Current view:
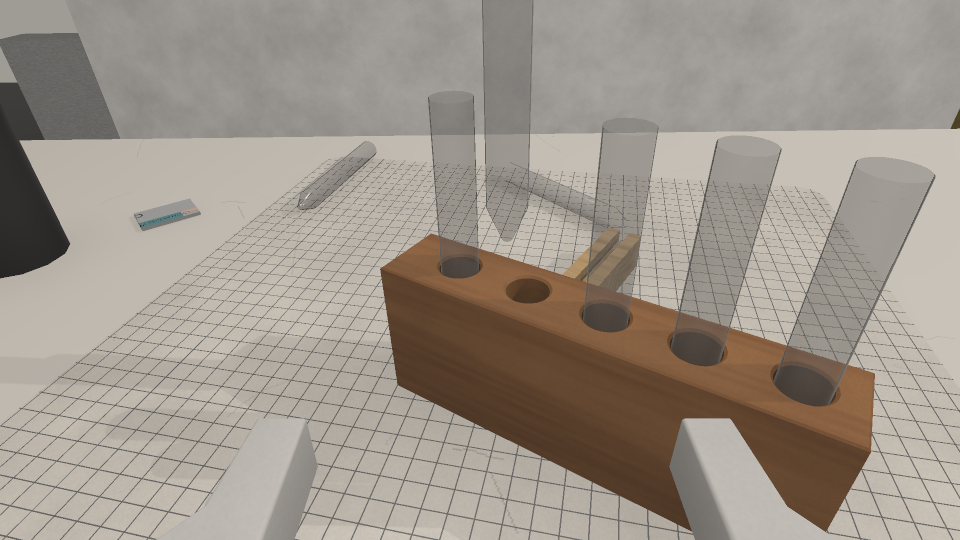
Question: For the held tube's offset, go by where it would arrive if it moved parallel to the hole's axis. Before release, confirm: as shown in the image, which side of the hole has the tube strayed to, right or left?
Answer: Left

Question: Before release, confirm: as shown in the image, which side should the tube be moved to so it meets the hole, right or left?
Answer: Right

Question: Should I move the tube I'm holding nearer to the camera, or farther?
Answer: I should move it nearer.
